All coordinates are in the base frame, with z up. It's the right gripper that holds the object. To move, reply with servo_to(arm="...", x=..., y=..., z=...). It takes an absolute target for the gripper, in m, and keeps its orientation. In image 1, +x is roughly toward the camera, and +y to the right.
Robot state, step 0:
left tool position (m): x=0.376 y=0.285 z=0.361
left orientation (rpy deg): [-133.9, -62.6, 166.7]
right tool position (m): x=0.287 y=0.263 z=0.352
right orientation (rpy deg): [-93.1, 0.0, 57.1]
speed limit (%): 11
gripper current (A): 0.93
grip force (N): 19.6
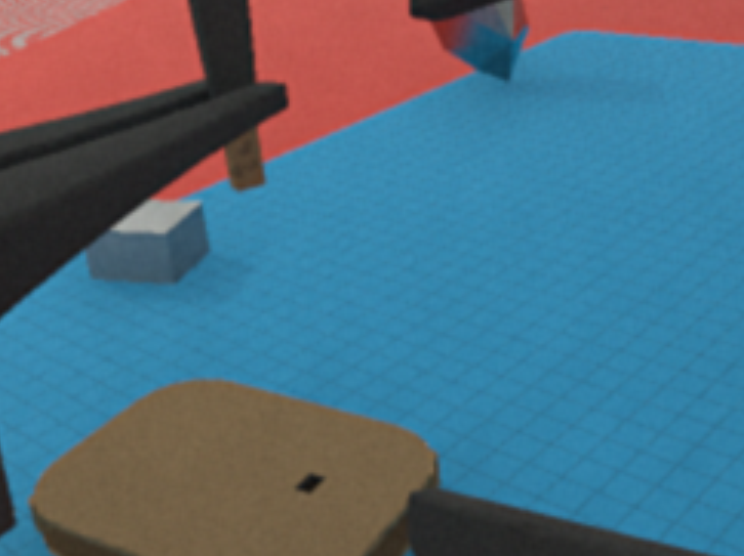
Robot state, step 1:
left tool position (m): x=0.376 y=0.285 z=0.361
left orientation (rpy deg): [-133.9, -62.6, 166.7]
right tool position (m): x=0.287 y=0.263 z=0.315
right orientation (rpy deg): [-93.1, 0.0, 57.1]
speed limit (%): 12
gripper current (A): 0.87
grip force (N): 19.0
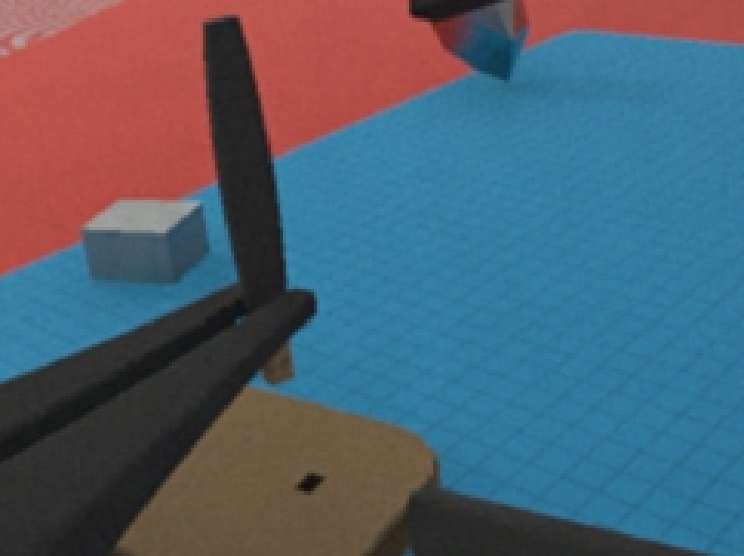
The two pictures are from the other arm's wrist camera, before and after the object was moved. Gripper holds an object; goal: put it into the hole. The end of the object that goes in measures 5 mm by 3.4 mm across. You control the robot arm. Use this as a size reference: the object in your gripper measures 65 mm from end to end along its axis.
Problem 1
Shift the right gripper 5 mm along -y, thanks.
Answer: servo_to(arm="right", x=0.287, y=0.258, z=0.315)
